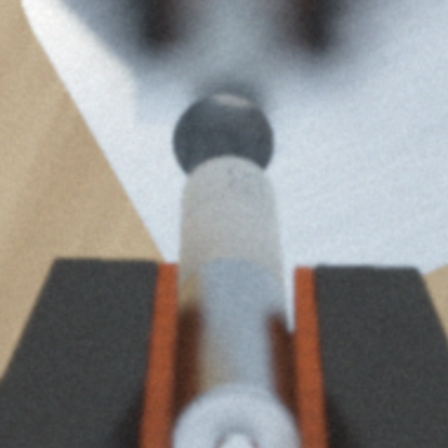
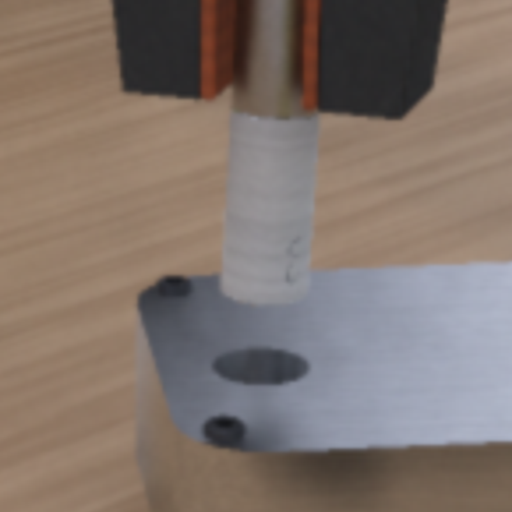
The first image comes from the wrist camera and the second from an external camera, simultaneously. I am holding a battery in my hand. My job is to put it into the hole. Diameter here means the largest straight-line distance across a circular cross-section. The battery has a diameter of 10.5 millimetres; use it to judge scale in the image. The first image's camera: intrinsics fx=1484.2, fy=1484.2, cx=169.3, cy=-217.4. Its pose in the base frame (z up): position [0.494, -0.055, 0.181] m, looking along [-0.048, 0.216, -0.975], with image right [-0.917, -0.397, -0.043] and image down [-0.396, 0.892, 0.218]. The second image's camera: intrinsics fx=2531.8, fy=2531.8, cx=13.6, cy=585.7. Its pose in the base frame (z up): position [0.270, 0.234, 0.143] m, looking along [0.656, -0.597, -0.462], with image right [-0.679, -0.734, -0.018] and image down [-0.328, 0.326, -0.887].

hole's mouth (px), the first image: [223, 143]
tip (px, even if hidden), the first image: [228, 200]
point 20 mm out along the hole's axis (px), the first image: [221, 231]
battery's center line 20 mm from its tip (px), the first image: [231, 294]
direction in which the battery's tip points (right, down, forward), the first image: [0.02, -0.17, 0.98]
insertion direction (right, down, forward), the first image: [0.04, -0.22, 0.98]
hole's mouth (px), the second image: [261, 366]
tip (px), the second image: [264, 293]
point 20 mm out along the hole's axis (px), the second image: [265, 211]
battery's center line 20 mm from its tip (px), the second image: [274, 131]
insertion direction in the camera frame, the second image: [0.02, 0.89, 0.46]
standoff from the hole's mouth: 10.3 mm
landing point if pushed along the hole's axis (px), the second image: [261, 372]
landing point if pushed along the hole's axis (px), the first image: [228, 156]
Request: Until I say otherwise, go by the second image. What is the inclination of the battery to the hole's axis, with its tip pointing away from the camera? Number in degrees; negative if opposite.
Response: -2.2
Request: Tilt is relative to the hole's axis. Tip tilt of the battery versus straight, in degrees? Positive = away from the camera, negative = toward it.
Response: -2.2°
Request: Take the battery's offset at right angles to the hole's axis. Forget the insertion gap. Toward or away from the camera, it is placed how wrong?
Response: Too much toward the camera
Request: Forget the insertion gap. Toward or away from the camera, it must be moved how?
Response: Away from the camera
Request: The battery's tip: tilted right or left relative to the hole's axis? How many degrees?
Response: left, 1.8 degrees
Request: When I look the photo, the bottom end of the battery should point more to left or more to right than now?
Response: right
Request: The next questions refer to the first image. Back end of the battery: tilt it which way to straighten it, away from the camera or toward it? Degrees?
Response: Away from the camera, 2.6°
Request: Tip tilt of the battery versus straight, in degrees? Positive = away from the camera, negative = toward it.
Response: +2.6°
